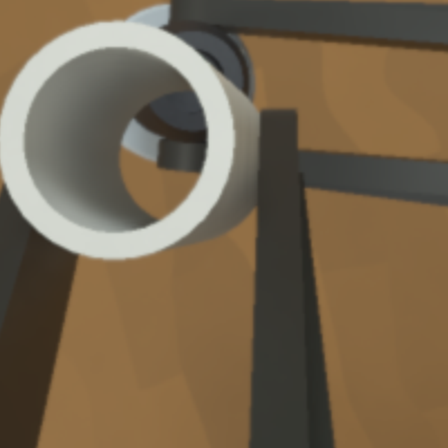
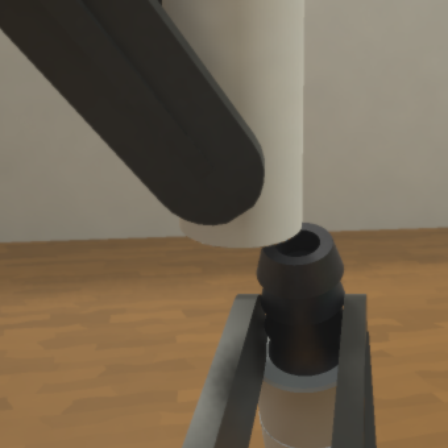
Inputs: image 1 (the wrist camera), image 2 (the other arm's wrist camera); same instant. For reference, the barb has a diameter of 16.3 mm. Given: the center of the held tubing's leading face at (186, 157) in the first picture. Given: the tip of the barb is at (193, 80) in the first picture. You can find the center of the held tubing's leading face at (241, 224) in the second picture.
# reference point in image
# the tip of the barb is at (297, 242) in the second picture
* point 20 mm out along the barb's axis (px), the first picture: (210, 77)
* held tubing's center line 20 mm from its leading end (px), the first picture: (159, 150)
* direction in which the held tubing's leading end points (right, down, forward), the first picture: [0.04, 0.07, 1.00]
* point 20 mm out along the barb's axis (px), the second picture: (288, 144)
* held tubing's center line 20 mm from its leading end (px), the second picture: (237, 111)
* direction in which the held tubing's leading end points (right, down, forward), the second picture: [-0.06, 0.87, 0.49]
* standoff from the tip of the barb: 4 mm
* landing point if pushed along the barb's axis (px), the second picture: (244, 241)
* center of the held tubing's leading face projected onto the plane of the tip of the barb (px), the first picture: (183, 156)

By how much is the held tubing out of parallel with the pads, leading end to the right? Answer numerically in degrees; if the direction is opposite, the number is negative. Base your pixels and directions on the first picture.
3

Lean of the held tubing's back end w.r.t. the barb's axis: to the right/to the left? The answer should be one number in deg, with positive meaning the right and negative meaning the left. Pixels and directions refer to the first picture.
-13

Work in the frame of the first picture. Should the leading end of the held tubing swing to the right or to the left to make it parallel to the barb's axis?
left

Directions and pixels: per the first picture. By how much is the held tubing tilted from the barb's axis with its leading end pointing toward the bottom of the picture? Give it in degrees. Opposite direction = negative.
5

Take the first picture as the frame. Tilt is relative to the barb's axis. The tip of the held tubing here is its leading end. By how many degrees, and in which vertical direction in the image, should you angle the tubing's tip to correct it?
5° up

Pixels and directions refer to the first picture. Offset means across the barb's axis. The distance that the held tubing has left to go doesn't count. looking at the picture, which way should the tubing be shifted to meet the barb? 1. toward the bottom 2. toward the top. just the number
2

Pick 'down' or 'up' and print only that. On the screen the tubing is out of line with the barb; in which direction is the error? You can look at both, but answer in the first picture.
down

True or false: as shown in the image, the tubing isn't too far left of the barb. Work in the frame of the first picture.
False

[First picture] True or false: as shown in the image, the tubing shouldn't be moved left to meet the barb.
True
